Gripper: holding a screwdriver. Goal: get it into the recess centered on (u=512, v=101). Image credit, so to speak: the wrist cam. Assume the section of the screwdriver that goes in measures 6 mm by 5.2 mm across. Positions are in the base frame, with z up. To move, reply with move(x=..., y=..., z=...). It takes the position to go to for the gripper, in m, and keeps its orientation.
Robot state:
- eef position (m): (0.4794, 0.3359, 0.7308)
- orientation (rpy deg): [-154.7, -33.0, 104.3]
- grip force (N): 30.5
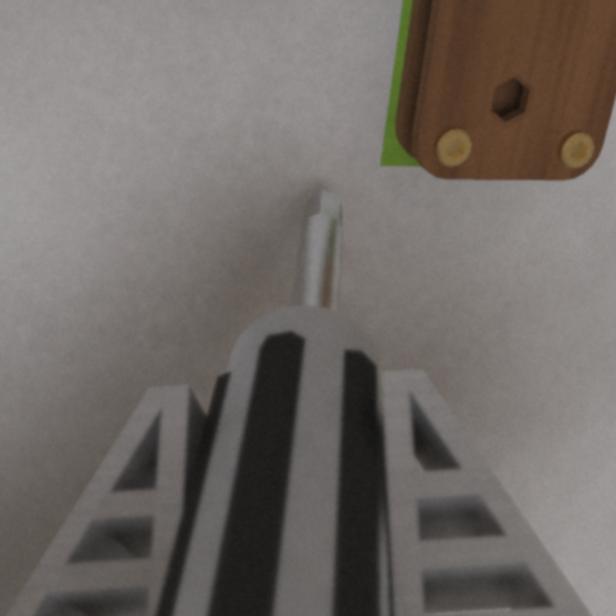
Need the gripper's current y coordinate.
0.3359 m
